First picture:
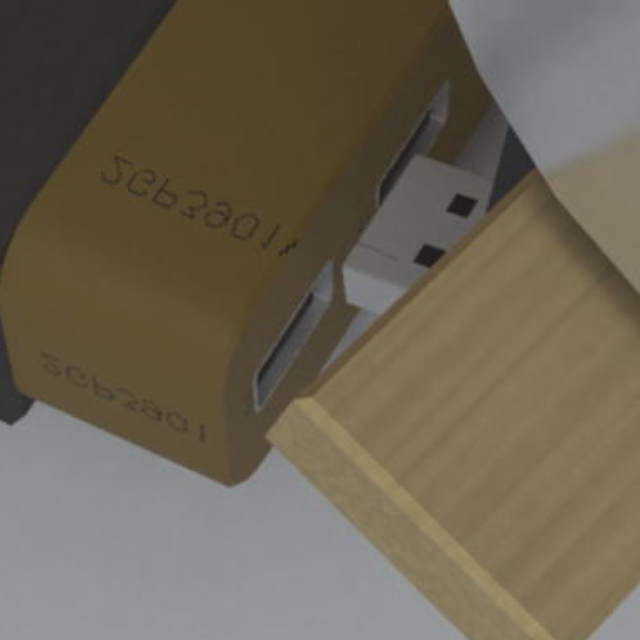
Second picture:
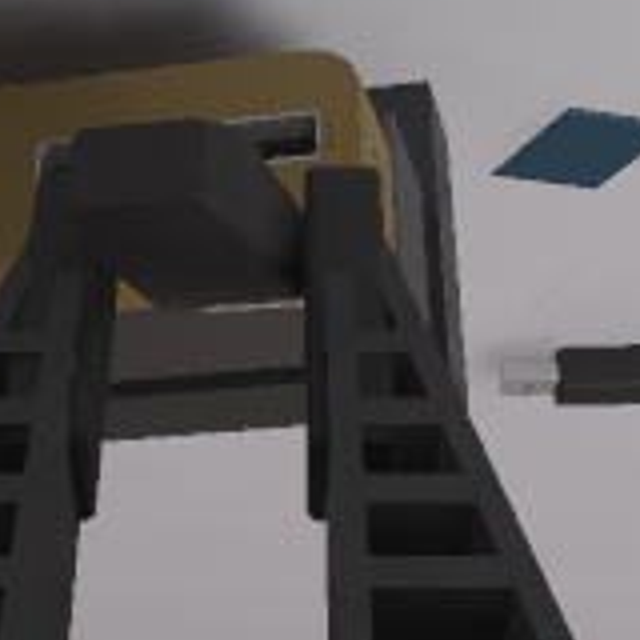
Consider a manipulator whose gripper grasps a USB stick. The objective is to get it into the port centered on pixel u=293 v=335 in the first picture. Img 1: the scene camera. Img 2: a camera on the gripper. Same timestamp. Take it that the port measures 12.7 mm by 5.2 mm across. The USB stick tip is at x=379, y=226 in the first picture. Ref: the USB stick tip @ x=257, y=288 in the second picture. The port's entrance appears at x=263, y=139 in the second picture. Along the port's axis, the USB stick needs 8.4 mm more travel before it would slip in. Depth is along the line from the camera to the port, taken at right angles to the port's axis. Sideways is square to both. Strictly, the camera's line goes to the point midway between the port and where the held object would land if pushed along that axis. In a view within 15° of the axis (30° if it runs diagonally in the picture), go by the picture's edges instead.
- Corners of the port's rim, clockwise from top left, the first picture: x=329, y=261, x=330, y=298, x=258, y=410, x=255, y=375
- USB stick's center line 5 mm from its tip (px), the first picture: x=438, y=247
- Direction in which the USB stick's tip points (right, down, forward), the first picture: [-0.86, -0.36, 0.35]
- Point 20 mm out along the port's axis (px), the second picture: x=222, y=64
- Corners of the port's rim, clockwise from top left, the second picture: x=211, y=125, x=316, y=113, x=317, y=154, x=211, y=166
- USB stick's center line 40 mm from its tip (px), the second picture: x=150, y=176
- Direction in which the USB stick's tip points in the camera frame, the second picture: [0.22, 0.39, 0.89]
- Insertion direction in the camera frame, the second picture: [0.22, 0.47, 0.85]
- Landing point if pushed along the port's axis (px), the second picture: x=275, y=313
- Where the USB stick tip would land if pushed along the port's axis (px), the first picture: x=280, y=185
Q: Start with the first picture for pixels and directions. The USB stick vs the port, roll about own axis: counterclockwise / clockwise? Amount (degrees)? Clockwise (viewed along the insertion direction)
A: Clockwise, 1°
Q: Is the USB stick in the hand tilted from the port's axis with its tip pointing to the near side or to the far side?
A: Far side
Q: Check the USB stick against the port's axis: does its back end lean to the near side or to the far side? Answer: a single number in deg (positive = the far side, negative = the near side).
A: -4
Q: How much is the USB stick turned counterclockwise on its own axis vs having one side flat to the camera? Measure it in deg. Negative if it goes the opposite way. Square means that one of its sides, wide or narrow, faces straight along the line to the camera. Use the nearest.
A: -36
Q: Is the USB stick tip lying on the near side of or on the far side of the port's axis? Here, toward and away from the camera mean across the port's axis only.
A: Near side
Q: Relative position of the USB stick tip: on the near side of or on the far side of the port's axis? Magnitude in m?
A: Near side, 0.0186 m
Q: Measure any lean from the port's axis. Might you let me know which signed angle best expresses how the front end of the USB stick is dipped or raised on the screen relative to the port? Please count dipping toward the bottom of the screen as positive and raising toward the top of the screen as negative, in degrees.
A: +3°
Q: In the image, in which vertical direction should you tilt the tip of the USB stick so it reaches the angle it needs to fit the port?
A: Up
